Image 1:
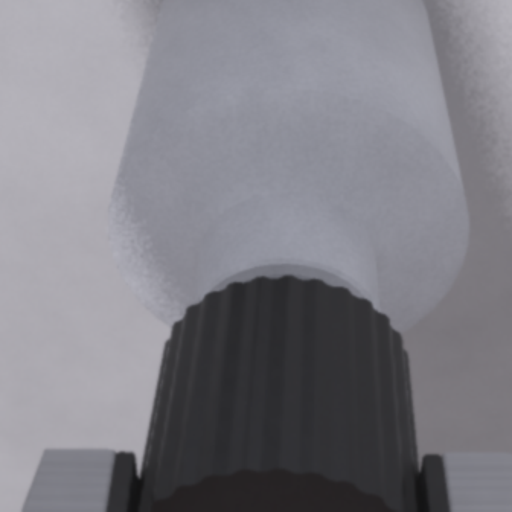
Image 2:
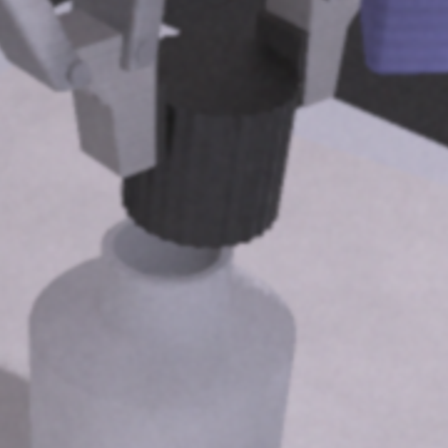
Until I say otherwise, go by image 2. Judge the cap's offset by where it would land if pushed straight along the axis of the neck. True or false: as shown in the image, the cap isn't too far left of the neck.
True
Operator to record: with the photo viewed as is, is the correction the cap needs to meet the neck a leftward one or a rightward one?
Leftward
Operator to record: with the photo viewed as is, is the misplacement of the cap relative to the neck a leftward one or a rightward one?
Rightward
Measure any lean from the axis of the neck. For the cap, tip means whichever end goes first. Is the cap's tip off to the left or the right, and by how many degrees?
The left, 2°
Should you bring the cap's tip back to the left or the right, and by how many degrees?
The right, 2°
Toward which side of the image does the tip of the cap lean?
Left
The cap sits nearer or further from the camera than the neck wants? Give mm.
Nearer, 8.1 mm.
